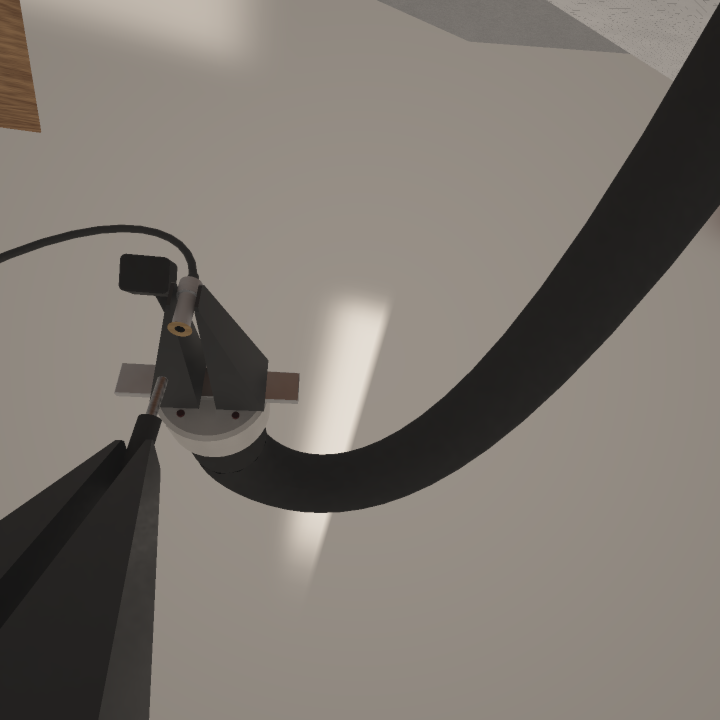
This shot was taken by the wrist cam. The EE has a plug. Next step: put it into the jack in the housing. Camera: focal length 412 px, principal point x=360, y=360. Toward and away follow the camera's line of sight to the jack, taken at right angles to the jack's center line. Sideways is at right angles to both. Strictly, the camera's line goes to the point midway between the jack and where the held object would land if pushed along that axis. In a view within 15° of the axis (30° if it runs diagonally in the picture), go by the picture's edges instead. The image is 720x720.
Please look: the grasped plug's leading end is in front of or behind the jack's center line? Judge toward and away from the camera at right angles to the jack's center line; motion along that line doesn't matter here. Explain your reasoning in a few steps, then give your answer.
Tip at x=163, y=378, jack at x=179, y=329
Gap along the axis ≈ 27.7 mm
Pushed straight in, it lands at x=177, y=324
Its miss has a component of 3.9 px toward the viewer
Scale that way ≈ 1.34 px/mm
Offset = 3.9 / 1.34 = 2.9 mm
Answer: in front
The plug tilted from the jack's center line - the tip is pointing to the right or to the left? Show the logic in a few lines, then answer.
Tip at x=163, y=378
20 mm back along its center line: x=148, y=423
If it were straight, that would be at x=151, y=423
The difference has a component of 2.7 px to the left
At about 2.95 px/mm, that's 2.7 / 2.95 = 0.9 mm
Its rear end leans asin(0.9 / 20) = 3° that way, so its tip points to the right
Answer: right
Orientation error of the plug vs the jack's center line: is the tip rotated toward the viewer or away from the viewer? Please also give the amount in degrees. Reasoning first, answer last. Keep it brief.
Tip at x=163, y=378
20 mm back along its center line: x=148, y=423
If it were straight, that would be at x=151, y=423
The difference has a component of 1.0 px away from the viewer
At about 1.12 px/mm, that's 1.0 / 1.12 = 0.9 mm
Its rear end leans asin(0.9 / 20) = 3° that way, so its tip points toward the viewer
Answer: toward, 3°
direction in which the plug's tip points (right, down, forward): [0.02, -0.83, 0.55]
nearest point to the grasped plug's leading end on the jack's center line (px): x=166, y=382
